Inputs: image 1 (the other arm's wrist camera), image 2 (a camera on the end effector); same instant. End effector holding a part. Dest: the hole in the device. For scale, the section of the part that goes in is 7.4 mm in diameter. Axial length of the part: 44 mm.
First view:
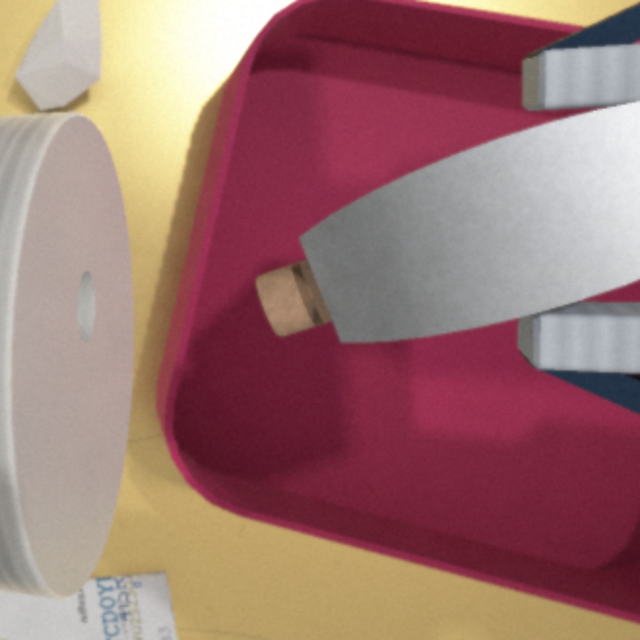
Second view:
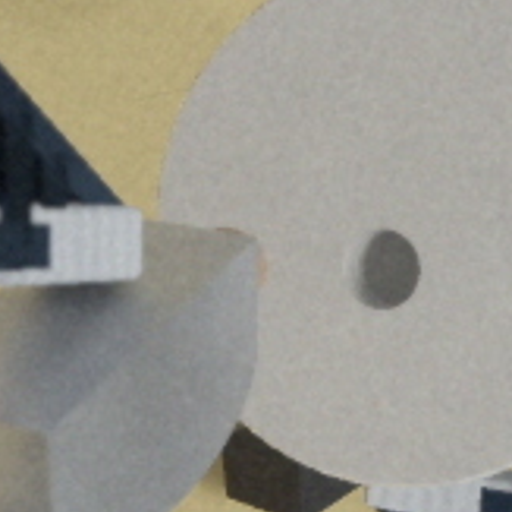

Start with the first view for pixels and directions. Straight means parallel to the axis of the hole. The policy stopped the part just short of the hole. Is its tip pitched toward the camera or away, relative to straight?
Its tip is pitched away from the camera.

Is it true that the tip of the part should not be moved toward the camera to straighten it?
No

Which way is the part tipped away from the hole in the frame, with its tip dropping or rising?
dropping

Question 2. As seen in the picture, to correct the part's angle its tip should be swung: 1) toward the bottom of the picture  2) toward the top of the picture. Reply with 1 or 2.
2

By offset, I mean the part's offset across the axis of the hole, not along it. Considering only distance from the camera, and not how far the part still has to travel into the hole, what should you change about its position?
Move it closer to the camera
